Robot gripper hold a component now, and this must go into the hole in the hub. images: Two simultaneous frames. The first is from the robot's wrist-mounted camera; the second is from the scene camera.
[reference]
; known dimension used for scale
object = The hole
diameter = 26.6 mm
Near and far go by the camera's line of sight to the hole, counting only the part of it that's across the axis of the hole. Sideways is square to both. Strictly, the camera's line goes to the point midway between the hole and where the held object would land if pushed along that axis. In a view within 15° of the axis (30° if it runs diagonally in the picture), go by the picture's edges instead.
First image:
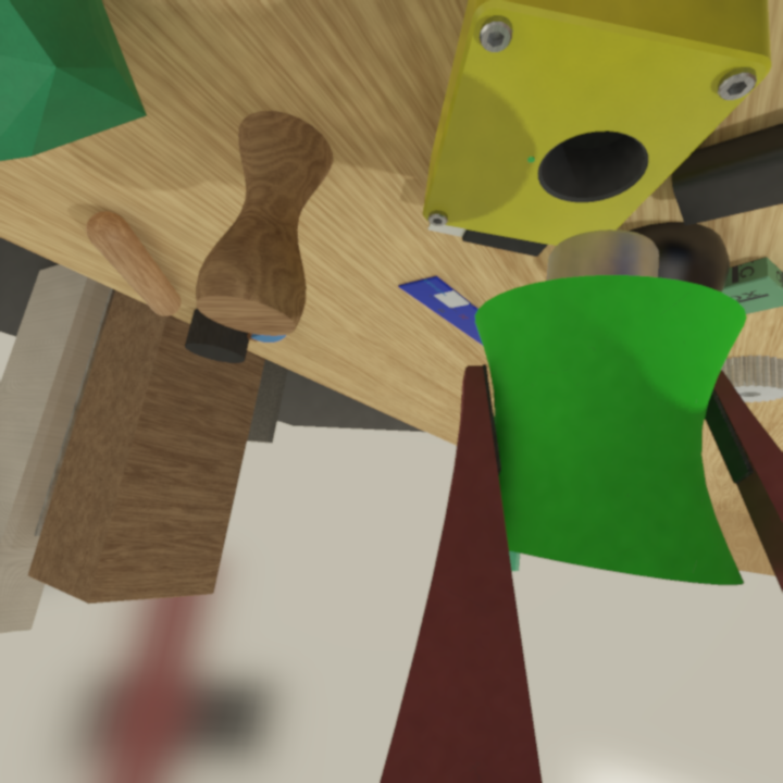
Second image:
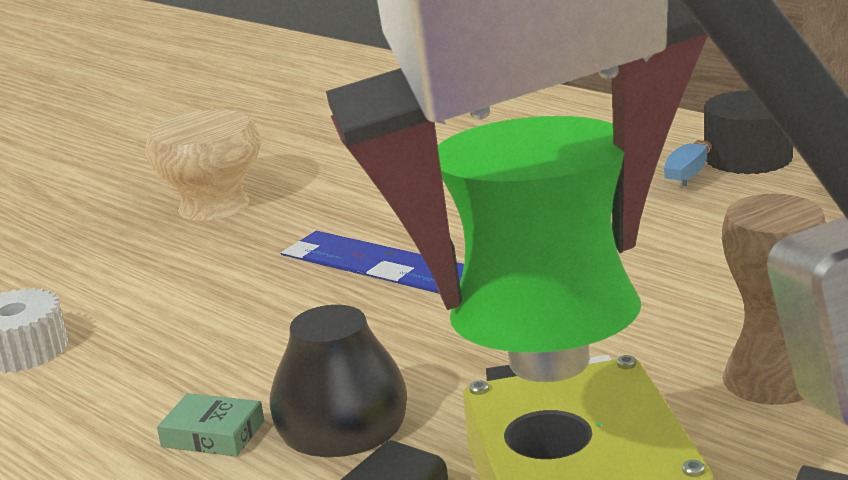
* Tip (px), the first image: (601,254)
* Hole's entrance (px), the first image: (590,170)
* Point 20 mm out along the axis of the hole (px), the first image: (587,233)
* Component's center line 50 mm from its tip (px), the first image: (588,457)
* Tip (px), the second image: (549,363)
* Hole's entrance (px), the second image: (547,433)
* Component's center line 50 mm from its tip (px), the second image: (536,213)
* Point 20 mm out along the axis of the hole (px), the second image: (544,381)
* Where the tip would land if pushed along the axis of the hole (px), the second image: (554,447)
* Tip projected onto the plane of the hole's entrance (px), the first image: (606,149)

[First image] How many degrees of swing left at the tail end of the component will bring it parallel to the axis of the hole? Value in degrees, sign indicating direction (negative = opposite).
-1

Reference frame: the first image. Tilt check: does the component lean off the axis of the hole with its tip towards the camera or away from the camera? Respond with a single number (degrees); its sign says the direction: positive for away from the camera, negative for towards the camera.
-4

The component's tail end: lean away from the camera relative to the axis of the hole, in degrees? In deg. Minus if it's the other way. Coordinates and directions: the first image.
4

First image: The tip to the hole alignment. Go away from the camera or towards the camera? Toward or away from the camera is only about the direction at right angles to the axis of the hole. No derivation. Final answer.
Away

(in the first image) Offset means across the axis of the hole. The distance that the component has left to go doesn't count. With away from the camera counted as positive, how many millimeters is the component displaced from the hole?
-7.5 mm

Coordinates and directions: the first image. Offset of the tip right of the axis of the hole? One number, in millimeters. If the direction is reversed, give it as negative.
3.6

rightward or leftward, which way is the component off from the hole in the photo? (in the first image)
rightward

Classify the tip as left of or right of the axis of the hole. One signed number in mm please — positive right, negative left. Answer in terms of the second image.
1.9

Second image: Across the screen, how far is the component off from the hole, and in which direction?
1.9 mm to the right
